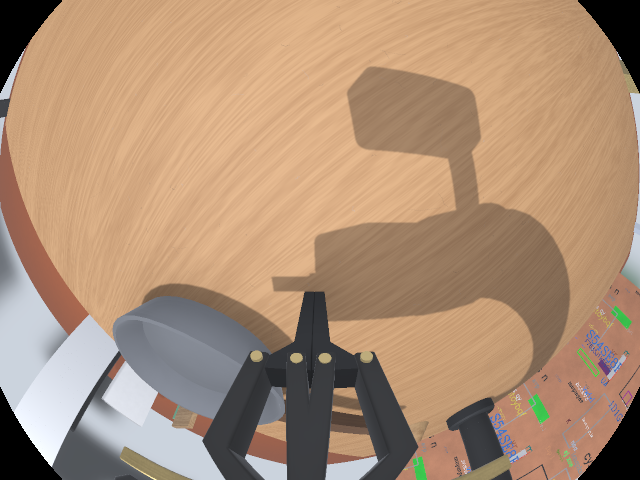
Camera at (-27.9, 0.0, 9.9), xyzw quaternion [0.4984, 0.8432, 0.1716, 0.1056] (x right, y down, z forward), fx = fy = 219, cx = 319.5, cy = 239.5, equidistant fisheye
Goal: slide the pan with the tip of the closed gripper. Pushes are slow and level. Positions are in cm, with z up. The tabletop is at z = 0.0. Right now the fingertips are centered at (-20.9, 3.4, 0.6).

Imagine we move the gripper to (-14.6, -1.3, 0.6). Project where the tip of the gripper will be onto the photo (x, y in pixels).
(211, 332)

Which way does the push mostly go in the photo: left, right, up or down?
left

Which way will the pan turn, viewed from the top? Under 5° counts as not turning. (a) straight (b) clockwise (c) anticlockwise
c
